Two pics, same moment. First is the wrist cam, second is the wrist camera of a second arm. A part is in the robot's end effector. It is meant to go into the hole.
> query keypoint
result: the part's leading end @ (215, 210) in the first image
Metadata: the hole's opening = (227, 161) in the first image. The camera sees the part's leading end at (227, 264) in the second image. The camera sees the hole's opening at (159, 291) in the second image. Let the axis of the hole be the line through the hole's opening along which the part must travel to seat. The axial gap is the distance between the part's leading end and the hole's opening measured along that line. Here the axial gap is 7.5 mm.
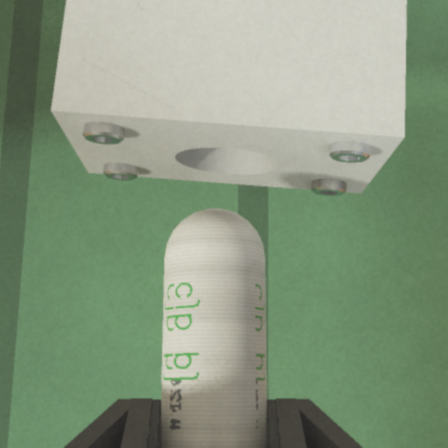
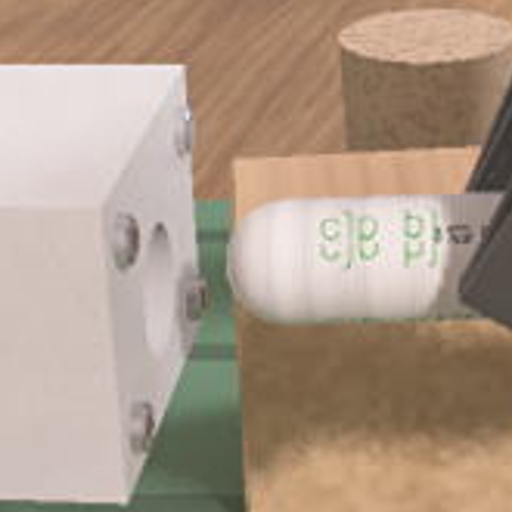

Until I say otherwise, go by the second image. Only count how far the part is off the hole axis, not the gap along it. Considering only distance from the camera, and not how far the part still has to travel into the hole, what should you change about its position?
Move it farther from the camera
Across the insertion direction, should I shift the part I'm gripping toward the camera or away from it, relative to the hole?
I should shift it away from the camera.
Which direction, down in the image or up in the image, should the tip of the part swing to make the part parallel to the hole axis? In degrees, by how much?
Up, 2.6°
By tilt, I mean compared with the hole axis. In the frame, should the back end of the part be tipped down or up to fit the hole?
down
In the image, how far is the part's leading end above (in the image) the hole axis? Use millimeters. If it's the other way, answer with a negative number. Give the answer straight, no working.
2.9
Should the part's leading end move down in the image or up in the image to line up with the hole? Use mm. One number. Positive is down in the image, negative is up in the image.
2.9
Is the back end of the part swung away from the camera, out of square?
Yes
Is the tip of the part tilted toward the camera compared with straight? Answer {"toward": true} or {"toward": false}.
{"toward": true}
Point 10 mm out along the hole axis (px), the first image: (221, 235)
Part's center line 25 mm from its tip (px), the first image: (213, 415)
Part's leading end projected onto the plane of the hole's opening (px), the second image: (154, 262)
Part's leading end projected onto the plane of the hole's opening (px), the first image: (219, 154)
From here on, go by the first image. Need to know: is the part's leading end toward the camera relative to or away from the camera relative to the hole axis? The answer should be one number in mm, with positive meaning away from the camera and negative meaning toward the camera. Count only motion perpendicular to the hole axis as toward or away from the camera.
-3.7
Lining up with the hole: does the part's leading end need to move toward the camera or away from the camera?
Away
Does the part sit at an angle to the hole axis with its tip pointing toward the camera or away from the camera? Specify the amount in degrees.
Away, 1.0°
